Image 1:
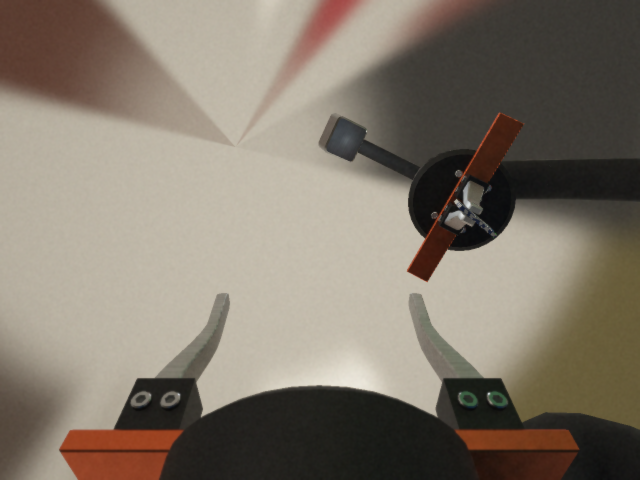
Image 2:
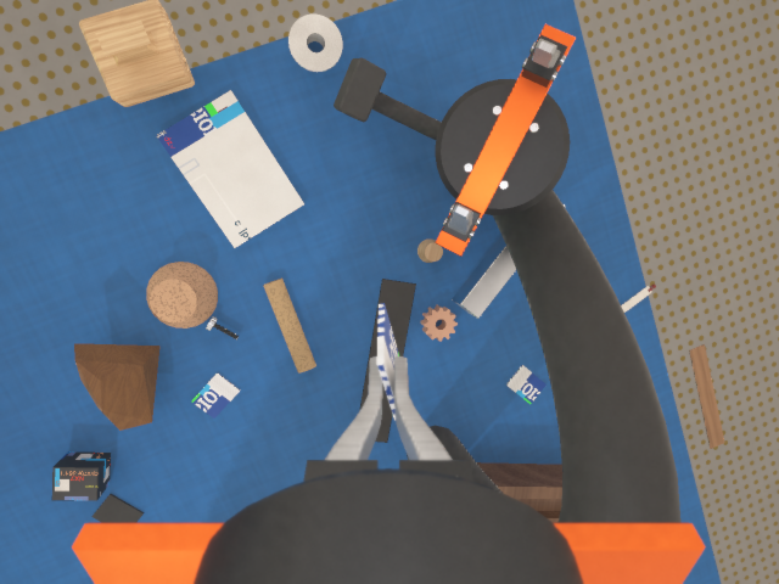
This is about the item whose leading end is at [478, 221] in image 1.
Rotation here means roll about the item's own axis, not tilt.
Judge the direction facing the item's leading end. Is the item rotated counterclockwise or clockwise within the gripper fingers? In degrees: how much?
clockwise, 13°

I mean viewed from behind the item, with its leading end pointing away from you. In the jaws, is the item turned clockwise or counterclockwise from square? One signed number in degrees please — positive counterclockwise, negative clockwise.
13

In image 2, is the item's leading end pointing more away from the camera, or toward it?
away

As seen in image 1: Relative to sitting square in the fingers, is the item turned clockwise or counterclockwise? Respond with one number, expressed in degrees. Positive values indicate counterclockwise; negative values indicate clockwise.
-13
